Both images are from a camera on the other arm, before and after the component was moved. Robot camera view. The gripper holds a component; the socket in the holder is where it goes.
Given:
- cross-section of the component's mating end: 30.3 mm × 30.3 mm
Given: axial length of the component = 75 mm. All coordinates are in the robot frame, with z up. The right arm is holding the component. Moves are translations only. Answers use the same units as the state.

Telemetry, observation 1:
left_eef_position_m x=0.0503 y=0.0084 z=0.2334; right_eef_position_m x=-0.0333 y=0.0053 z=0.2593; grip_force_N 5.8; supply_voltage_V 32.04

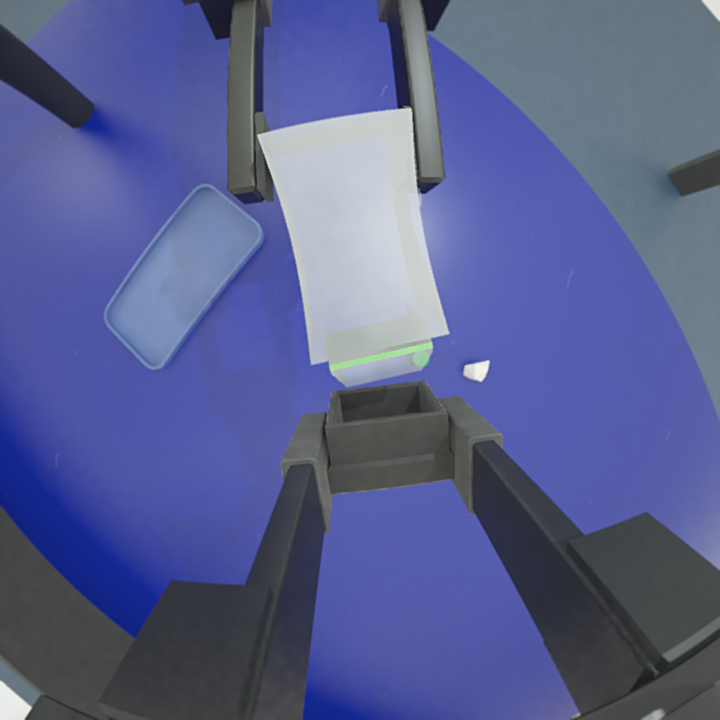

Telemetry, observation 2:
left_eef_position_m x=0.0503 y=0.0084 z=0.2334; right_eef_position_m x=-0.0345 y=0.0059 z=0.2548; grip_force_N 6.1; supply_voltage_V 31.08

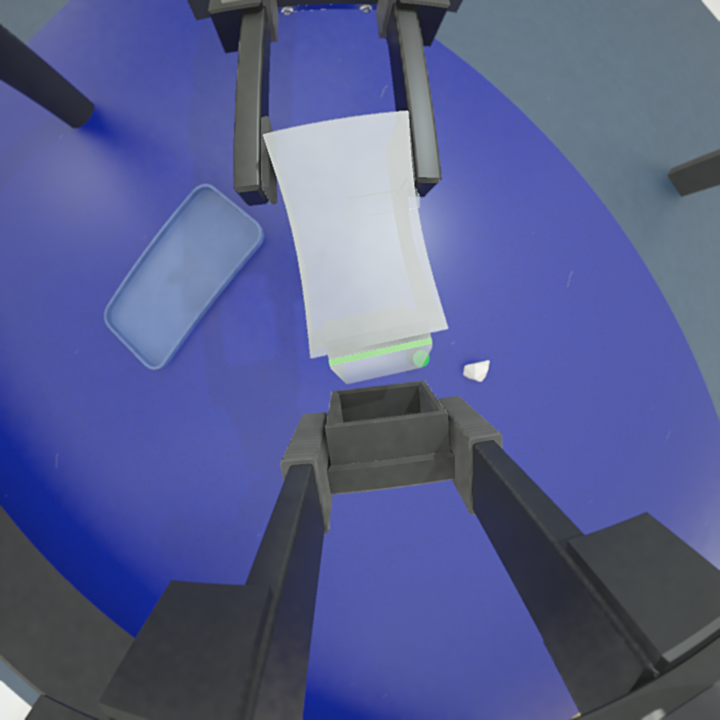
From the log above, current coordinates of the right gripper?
x=-0.0345 y=0.0059 z=0.2548
